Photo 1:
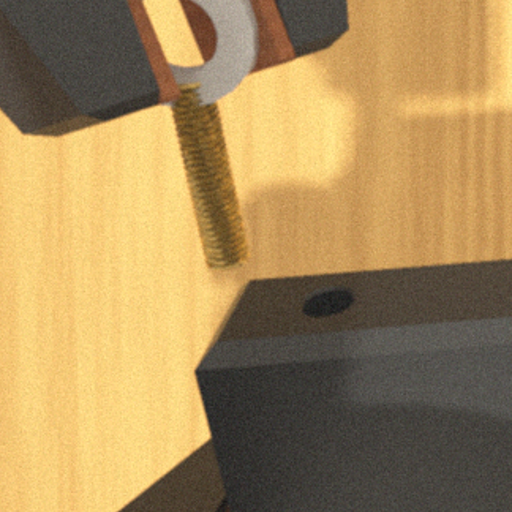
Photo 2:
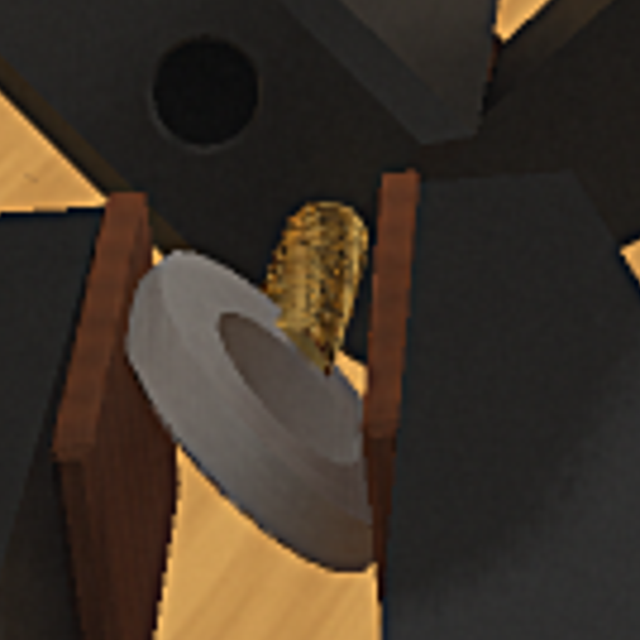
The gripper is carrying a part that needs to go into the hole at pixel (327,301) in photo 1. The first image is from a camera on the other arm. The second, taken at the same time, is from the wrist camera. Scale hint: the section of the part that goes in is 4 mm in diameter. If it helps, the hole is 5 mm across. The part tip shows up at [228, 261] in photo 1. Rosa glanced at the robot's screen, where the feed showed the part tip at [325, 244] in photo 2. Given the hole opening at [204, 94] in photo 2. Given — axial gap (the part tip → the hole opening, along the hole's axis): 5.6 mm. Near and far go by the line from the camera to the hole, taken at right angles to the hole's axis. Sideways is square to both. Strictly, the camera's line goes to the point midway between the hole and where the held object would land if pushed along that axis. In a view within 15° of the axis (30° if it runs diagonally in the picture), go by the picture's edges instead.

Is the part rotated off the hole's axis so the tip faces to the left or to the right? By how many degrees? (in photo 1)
0 degrees
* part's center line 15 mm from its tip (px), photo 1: [196, 115]
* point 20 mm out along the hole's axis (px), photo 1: [292, 114]
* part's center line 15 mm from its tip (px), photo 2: [289, 345]
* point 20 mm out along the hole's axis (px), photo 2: [140, 204]
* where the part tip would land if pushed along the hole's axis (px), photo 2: [336, 211]
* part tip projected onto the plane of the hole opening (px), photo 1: [239, 311]

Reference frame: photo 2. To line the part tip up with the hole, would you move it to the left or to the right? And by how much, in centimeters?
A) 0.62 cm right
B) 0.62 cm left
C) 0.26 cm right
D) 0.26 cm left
B
